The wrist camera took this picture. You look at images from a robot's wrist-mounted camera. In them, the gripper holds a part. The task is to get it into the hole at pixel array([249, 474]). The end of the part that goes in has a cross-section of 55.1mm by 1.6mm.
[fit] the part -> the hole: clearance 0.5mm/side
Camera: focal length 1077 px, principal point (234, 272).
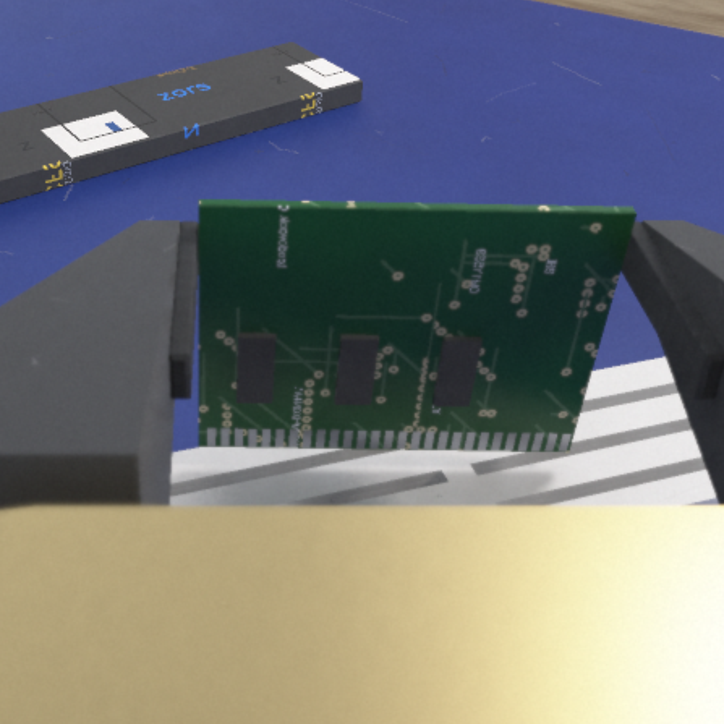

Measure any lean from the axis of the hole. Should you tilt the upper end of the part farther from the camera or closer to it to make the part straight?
farther
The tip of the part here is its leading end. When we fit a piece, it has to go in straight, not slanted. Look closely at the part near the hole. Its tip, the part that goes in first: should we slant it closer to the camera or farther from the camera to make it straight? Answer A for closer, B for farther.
A
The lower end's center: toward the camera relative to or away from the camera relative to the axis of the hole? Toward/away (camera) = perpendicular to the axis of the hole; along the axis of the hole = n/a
Away
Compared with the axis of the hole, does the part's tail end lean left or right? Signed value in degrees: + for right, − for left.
1
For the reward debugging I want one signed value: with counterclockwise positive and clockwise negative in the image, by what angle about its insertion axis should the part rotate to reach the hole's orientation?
16°
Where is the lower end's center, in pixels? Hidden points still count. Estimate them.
(383, 446)
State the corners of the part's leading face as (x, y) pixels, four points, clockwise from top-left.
(203, 440), (561, 445), (563, 453), (203, 447)
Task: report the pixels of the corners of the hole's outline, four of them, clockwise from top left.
(60, 505), (418, 433), (425, 444), (62, 518)
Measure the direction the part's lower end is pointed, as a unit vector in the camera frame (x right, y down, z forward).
[-0.02, 0.81, 0.59]
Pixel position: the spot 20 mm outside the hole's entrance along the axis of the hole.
(251, 369)
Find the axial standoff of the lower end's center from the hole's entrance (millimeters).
3.7
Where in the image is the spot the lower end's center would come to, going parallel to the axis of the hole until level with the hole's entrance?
(381, 464)
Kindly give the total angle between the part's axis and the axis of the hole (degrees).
2
